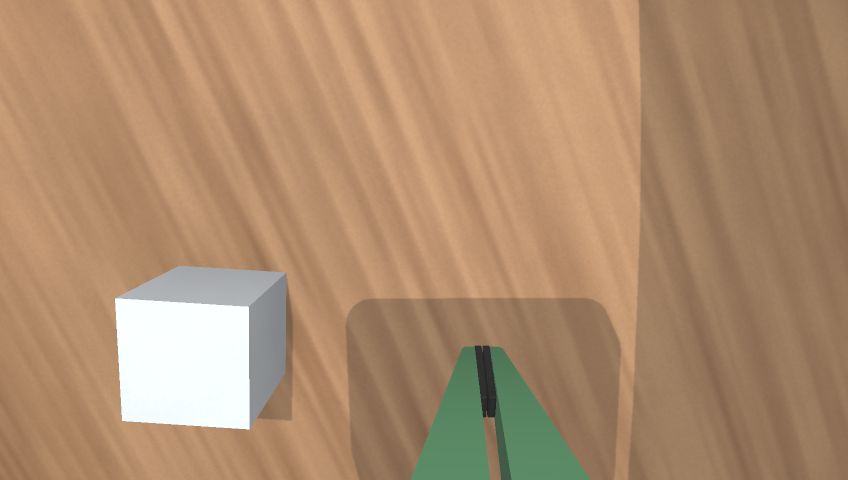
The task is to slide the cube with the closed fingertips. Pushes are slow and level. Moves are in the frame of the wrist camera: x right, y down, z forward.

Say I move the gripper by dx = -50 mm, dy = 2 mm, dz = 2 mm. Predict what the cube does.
It slides, and turns clockwise by about 15° (seen from above).
